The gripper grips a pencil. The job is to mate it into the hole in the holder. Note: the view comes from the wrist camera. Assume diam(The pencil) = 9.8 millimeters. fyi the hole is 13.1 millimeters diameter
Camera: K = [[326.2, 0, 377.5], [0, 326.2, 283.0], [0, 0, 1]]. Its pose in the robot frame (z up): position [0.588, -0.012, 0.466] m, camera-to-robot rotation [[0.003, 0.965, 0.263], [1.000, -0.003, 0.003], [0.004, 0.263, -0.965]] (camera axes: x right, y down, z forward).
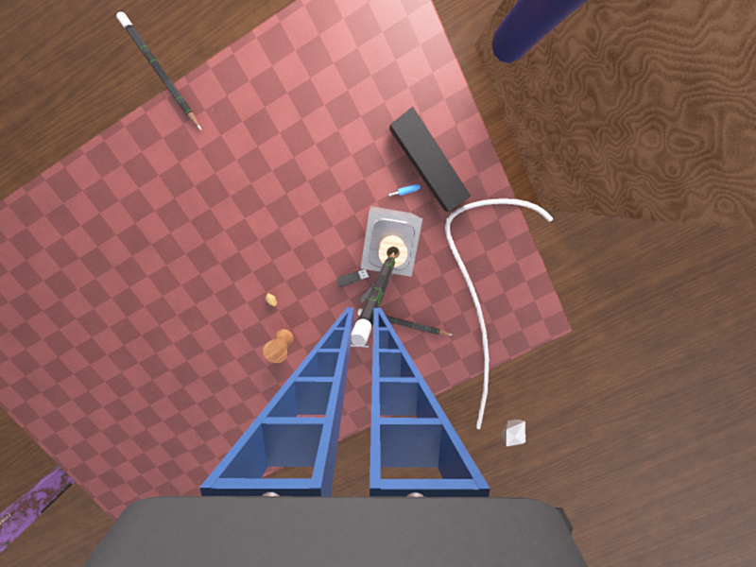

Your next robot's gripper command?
Swing the pencil's tail end 10 degrees right and 9 degrees up in the image, pivoting on its leading end. Move the pencil 1.5 mm down in the image. Then guide it straight in.
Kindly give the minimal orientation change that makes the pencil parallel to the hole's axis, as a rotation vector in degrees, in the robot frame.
[-10, -9, 0]
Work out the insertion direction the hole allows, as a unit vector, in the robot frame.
[0.00, 0.00, -1.00]
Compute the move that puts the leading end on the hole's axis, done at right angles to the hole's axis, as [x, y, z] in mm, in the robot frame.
[1.5, 0.0, 0.0]
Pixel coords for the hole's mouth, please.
(393, 253)
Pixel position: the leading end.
(393, 253)
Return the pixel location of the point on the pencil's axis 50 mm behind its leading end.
(385, 272)
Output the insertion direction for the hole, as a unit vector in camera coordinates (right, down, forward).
[0.00, -0.26, 0.96]
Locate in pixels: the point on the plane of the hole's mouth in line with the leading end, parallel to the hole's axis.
(393, 251)
